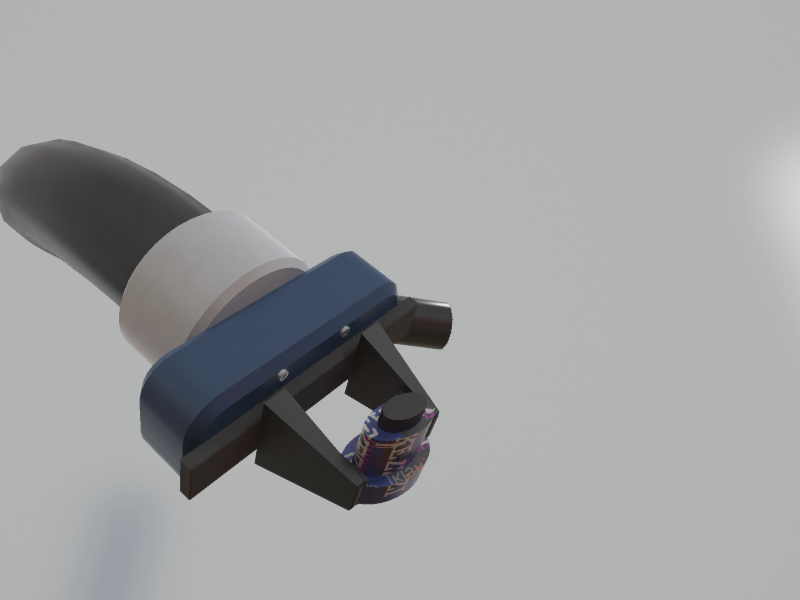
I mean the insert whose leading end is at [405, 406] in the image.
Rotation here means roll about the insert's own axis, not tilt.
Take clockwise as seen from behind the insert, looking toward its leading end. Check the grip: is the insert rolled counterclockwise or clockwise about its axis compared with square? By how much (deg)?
counterclockwise, 17 degrees
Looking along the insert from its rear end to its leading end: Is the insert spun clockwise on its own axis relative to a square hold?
no
